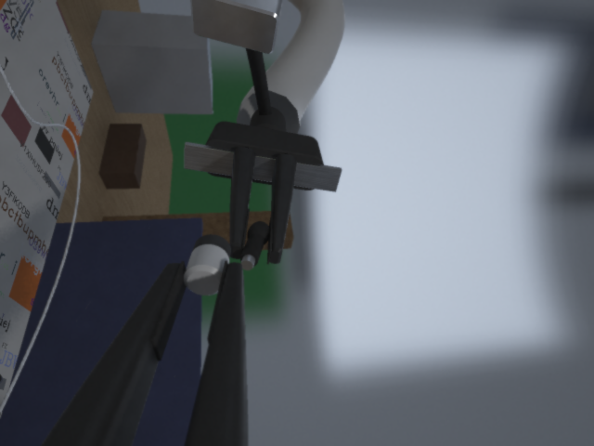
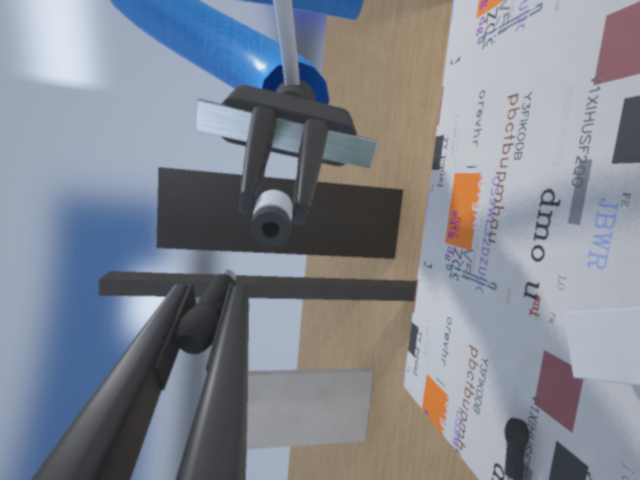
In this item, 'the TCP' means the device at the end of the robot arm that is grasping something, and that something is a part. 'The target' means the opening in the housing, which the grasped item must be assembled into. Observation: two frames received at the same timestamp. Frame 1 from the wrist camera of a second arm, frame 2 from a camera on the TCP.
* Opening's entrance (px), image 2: (270, 229)
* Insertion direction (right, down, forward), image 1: [0.04, 0.54, -0.84]
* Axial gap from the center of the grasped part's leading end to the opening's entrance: 11.2 mm
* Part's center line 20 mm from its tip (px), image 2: (211, 307)
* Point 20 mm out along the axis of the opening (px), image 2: (266, 256)
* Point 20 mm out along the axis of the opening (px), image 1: (218, 226)
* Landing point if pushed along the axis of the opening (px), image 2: (232, 260)
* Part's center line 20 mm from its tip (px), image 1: (254, 244)
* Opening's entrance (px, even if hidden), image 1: (212, 249)
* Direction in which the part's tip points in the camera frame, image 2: [0.13, -0.52, 0.84]

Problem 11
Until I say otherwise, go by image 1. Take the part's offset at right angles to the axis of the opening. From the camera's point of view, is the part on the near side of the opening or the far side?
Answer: The far side.

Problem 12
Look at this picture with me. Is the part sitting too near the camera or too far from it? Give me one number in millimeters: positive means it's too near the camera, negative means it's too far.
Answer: -15.7 mm
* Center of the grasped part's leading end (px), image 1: (246, 265)
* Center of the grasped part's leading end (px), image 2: (228, 275)
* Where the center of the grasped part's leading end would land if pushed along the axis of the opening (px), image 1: (245, 279)
